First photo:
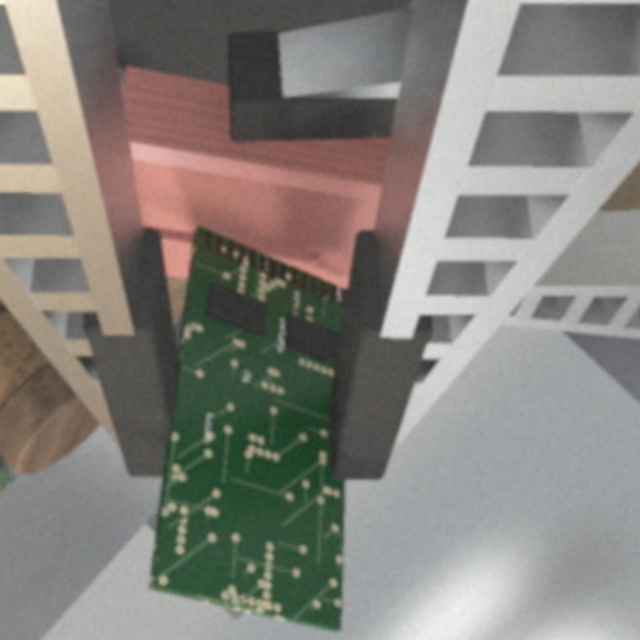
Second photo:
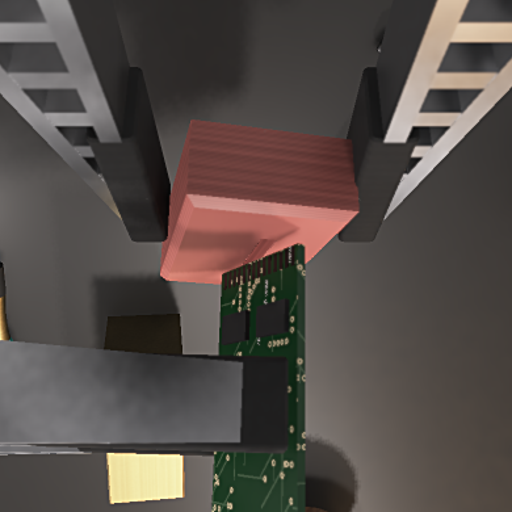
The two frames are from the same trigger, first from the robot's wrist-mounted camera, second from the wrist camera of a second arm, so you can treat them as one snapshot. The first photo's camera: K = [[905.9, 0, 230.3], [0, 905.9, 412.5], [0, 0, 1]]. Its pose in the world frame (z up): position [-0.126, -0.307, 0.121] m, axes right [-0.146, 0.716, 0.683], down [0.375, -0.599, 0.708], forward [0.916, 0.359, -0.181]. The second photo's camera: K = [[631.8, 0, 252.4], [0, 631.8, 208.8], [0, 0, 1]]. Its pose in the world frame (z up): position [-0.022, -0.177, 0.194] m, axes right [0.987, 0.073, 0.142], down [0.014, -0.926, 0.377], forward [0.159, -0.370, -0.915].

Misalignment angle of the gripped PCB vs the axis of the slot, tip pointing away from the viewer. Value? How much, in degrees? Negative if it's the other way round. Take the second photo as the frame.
-3
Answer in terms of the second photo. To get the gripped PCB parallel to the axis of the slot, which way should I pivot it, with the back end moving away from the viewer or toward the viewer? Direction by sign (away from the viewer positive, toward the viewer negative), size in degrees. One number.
-3
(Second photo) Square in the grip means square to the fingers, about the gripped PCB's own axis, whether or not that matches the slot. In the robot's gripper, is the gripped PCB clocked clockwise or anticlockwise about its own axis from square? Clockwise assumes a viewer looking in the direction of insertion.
clockwise
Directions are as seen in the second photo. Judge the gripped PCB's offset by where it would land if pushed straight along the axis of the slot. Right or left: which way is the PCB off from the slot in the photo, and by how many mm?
Right, 2 mm
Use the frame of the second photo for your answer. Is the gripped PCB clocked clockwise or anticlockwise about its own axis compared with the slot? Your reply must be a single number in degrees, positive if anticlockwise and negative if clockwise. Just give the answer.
-18
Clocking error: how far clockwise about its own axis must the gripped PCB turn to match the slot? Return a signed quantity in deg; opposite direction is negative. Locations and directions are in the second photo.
-18
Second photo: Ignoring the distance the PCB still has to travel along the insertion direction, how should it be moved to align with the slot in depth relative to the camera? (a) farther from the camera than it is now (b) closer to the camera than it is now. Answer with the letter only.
a
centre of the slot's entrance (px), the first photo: (226, 244)
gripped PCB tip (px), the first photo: (275, 260)
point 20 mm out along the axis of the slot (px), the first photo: (222, 351)
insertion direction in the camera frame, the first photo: [0.03, -0.90, 0.44]
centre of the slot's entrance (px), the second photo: (251, 263)
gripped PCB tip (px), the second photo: (259, 260)
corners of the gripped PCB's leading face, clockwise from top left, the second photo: (221, 273), (297, 242), (304, 243), (228, 274)
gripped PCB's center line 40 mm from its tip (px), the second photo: (254, 474)
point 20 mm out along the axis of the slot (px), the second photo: (249, 357)
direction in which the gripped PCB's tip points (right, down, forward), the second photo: [0.03, -0.94, 0.33]
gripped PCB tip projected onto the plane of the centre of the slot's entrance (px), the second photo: (259, 251)
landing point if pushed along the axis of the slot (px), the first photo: (275, 251)
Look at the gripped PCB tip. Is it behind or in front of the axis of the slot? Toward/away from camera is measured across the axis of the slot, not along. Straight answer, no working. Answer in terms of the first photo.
behind
